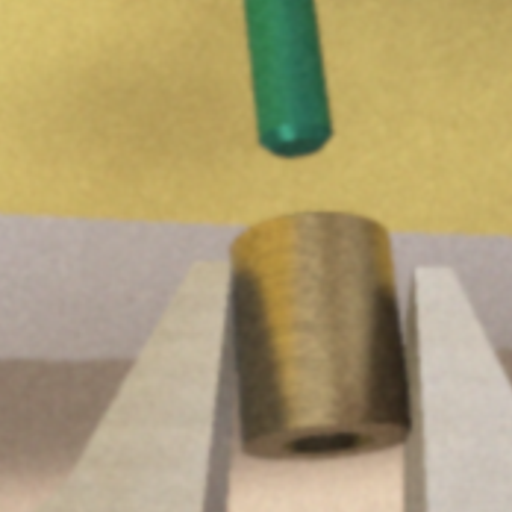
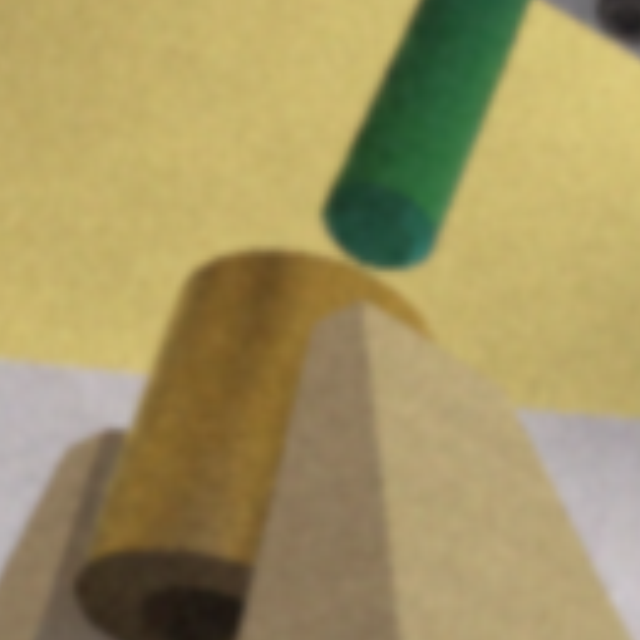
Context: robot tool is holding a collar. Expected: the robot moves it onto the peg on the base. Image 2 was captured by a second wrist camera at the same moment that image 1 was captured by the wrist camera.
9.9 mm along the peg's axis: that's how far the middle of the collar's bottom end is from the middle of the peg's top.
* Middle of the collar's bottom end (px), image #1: [309, 244]
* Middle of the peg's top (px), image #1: [297, 148]
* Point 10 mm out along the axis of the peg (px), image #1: [308, 241]
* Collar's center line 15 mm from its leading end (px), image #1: [322, 386]
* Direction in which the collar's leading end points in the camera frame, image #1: [-0.08, -0.89, 0.45]
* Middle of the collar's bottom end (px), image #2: [306, 334]
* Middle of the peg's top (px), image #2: [372, 239]
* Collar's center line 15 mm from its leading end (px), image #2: [244, 542]
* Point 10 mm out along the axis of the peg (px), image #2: [323, 352]
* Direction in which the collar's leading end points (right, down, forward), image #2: [0.26, -0.73, 0.63]
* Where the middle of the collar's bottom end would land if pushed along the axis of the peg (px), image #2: [355, 224]
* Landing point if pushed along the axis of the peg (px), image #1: [298, 153]
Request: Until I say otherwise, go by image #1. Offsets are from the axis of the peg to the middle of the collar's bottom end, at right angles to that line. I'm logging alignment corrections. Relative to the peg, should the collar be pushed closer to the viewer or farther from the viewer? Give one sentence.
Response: It should be pushed closer to the viewer.
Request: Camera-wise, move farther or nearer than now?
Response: Nearer
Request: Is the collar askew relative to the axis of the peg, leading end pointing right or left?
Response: Right
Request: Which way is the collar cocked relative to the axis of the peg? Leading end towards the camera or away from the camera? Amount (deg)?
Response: 7° away
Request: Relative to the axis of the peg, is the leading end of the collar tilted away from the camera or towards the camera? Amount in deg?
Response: 7° away
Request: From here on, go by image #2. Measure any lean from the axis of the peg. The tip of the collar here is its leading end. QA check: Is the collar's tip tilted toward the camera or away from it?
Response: The tip is tilted 2° toward the camera.
